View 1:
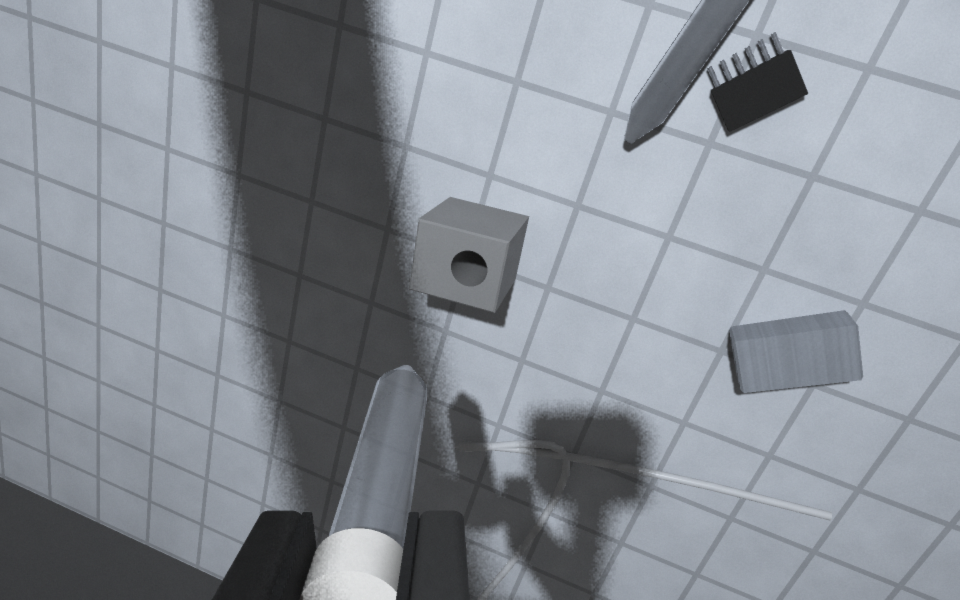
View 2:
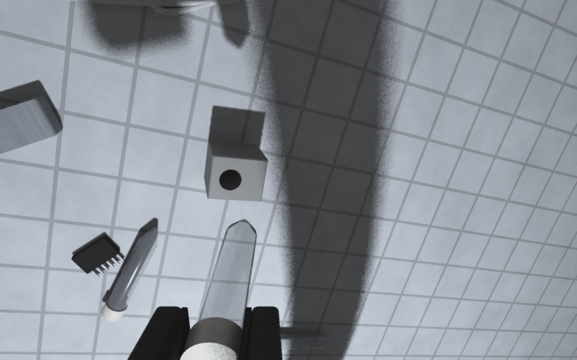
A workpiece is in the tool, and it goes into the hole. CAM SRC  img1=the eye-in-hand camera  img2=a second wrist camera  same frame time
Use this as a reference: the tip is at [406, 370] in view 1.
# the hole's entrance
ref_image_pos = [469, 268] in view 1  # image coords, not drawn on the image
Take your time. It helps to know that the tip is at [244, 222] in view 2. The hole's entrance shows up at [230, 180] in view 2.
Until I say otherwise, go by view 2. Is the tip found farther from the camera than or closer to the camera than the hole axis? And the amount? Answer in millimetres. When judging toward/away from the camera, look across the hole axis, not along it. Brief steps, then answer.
View 2: tip at [244, 222], hole at [230, 180]
View 1: tip at [406, 370], hole at [469, 268]
Let g be the gap along the axis, d the offset away from view 2's camera, and s the offset to the right in view 2
s ≈ -0.5 mm
In view 2 it looks 23.4 mm out along the axis: 0.37 g + 0.93 d = 23.4
In view 1 it looks 37.3 mm out along the axis: 0.41 g - 0.55 d + 0.73 s = 37.3
Solving: g = 81.9 mm, d = -7.4 mm
Answer: Closer, 7.4 mm
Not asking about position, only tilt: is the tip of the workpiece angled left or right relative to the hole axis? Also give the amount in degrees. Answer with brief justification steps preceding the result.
Tip at [244, 222]
50 mm back along its center line: [230, 281]
If it were straight, that would be at [263, 278]
The difference has a component of 32.1 px left
At about 2.54 px/mm, that's 32.1 / 2.54 = 12.6 mm
Its tail end leans asin(12.6 / 50) = 15° that way, so its tip points right
Answer: Right, 15 degrees
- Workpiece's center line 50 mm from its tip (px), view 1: [383, 469]
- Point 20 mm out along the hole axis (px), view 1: [455, 284]
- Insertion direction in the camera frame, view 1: [0.26, -0.36, 0.90]
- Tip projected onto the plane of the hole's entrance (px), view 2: [226, 171]
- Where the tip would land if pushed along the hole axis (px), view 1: [474, 283]
